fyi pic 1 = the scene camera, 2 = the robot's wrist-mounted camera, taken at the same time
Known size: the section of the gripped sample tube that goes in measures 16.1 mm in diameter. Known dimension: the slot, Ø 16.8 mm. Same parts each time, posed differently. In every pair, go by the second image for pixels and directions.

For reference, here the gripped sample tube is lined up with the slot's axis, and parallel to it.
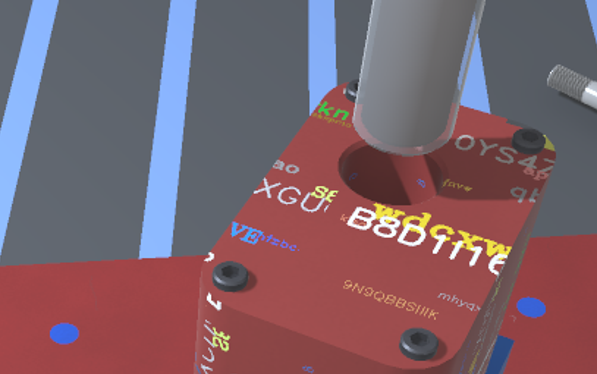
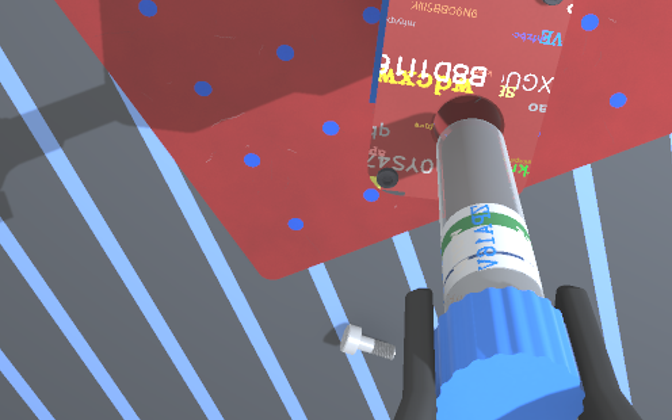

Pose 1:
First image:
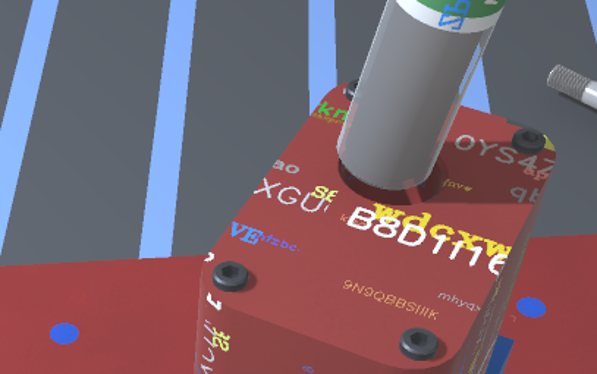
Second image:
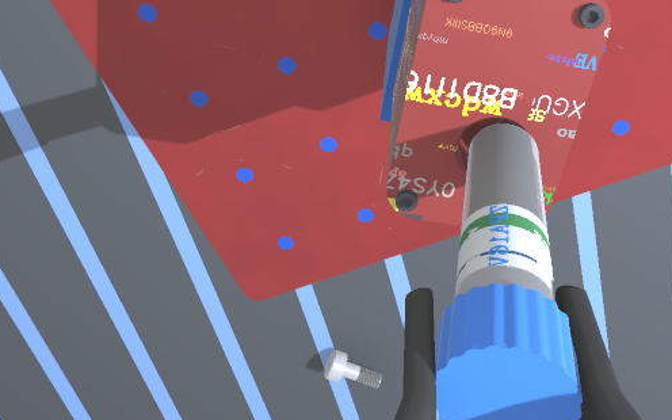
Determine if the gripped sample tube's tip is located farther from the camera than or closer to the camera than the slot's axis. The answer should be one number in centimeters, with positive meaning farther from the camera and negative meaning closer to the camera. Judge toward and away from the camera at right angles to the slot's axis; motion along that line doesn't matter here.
-0.05
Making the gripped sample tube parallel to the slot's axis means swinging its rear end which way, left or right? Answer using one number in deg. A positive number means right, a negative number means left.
8.2
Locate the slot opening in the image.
(493, 150)
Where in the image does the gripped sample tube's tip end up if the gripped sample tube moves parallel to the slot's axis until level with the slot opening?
(501, 146)
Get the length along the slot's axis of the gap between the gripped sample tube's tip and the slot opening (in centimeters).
0.24 cm

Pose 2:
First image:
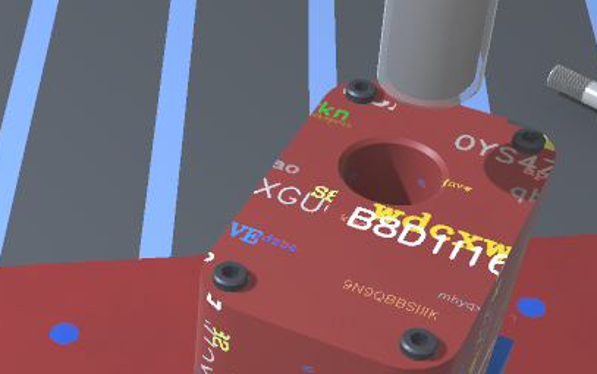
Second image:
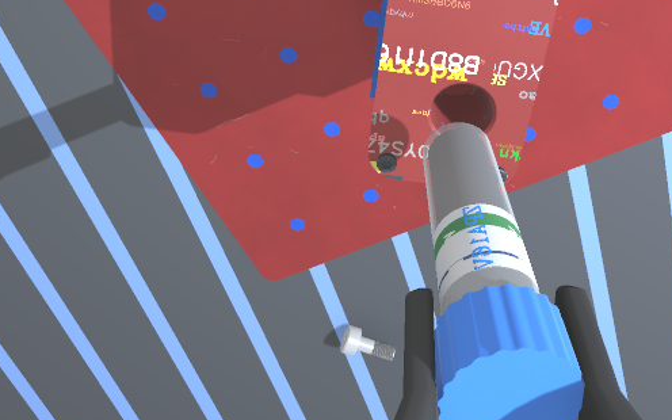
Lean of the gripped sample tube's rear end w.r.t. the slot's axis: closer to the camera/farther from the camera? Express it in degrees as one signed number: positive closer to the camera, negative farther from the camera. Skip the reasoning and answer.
-0.6
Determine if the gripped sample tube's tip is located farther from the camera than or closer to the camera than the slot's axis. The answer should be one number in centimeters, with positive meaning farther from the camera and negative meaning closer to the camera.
-0.04
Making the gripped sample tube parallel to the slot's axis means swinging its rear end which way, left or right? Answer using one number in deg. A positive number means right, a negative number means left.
-3.3
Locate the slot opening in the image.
(462, 113)
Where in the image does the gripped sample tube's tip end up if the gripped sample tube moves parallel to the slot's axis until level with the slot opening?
(452, 113)
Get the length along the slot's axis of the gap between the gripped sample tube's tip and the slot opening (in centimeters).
1.77 cm

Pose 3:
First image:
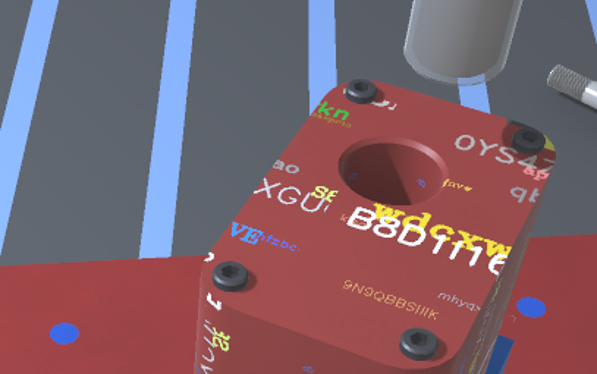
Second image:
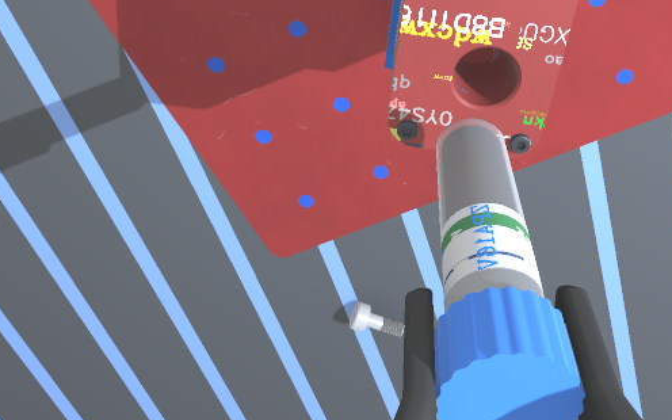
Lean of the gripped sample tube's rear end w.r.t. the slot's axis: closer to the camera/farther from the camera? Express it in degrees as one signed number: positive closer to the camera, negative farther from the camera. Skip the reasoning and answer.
0.0
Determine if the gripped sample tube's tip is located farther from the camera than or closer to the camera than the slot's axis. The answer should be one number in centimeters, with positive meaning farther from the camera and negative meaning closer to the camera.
0.80
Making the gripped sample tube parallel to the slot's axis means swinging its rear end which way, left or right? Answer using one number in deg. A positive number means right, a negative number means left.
0.0
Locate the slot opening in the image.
(485, 78)
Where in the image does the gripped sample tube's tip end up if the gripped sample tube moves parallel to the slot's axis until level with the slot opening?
(464, 110)
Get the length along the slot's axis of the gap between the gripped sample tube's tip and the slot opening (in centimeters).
1.65 cm

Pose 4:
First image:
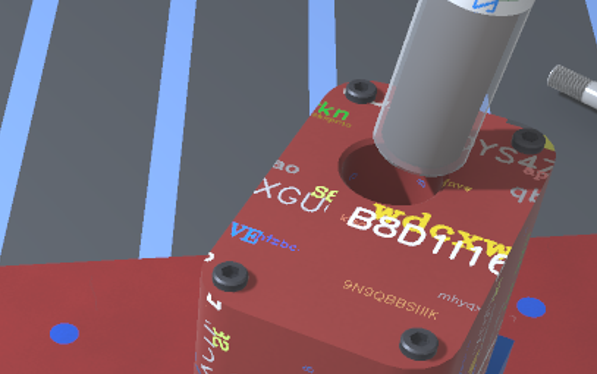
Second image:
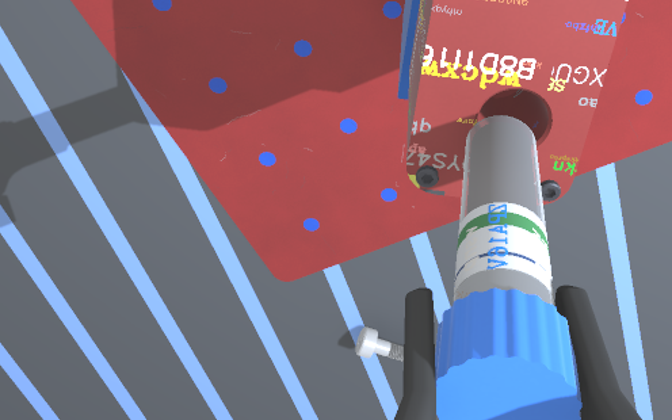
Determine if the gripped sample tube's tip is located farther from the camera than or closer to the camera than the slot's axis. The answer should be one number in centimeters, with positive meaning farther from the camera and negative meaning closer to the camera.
0.30
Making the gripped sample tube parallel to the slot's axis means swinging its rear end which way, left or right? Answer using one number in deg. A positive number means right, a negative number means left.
7.2
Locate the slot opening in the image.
(513, 122)
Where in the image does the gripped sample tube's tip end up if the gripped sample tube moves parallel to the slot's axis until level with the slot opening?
(499, 137)
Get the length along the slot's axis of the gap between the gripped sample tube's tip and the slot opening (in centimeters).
0.24 cm
